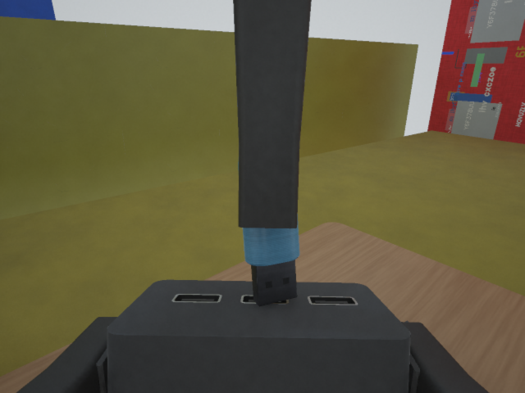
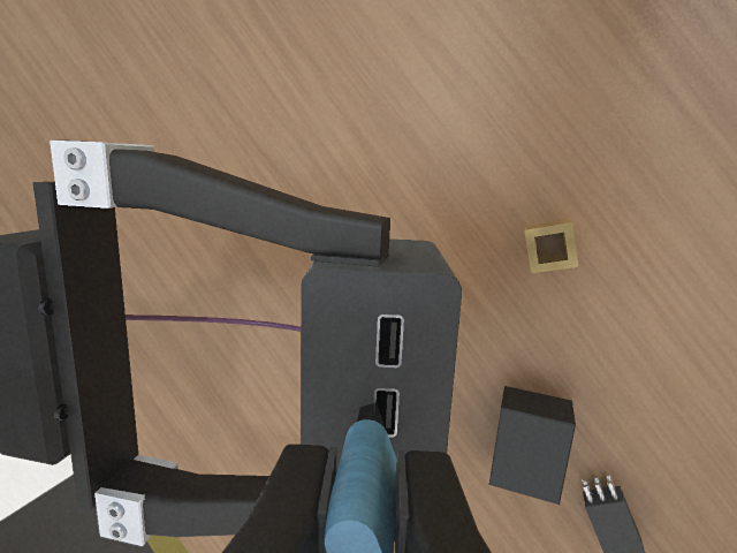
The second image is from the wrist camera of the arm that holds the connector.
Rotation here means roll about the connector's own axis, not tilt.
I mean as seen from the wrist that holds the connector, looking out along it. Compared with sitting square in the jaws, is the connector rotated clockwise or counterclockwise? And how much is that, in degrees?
counterclockwise, 22 deg

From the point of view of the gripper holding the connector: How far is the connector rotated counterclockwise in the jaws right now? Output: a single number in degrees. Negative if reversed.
22

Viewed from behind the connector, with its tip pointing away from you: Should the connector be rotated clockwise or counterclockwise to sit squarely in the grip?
clockwise
